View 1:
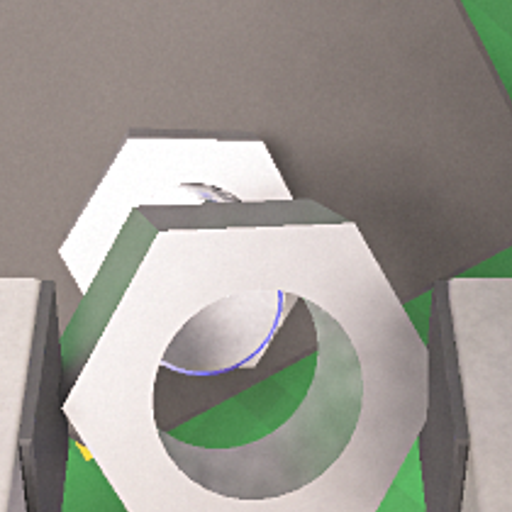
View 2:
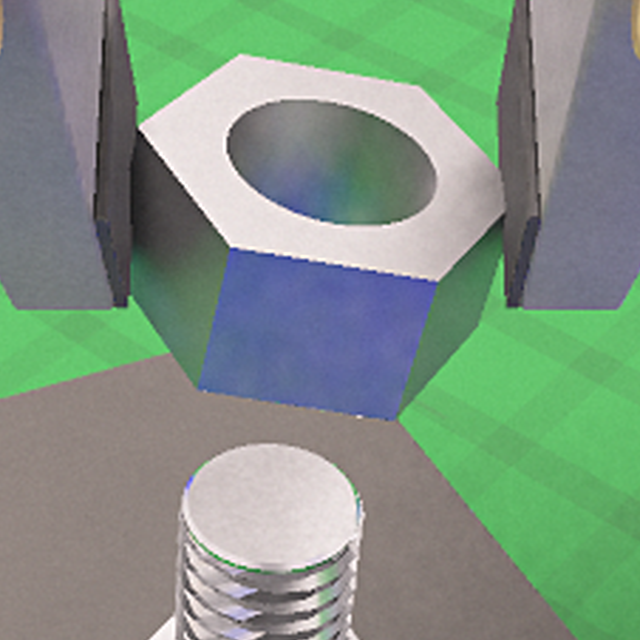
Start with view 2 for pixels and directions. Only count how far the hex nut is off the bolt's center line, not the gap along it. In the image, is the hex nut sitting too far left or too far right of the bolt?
Right
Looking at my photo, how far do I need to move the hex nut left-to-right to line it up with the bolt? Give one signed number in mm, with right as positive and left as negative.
-0.6 mm
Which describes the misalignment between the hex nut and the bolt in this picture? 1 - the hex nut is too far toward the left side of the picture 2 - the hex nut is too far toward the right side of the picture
2
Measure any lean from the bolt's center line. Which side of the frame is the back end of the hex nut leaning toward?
Right
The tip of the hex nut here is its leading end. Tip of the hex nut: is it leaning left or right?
Left.
